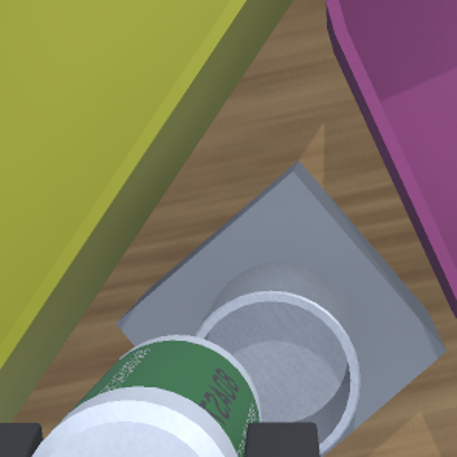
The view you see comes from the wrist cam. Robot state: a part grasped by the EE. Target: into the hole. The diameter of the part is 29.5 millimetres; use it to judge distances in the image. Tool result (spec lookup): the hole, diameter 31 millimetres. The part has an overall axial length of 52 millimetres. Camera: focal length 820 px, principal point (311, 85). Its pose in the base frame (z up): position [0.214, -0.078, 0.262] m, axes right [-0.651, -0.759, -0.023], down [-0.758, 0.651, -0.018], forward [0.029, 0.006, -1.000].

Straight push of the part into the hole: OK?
No. Tilt the part's back end 3 degrees further from the camera, pivoting on its leading end. Shift the part 13.9 mm to the right and 6.1 mm nearer to the camera. Then push it straight in.
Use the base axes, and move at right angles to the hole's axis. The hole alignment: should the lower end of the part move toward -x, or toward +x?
-x
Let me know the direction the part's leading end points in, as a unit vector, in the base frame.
[-0.03, 0.04, -1.00]
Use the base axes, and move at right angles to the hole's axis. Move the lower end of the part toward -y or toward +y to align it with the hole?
-y
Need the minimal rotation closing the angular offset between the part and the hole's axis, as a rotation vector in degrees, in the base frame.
[-2, -2, 0]
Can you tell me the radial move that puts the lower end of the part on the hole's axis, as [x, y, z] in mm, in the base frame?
[-9.0, -12.3, 0.0]
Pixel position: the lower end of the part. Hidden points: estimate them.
(179, 417)
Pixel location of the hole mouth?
(271, 380)
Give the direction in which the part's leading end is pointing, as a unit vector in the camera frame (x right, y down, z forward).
[0.01, 0.07, 1.00]
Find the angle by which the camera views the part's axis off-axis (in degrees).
20 degrees
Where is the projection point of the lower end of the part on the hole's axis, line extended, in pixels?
(264, 411)
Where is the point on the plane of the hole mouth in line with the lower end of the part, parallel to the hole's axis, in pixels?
(193, 386)
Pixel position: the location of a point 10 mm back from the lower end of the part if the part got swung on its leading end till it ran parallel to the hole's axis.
(168, 440)
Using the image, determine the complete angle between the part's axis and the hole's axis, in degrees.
3 degrees
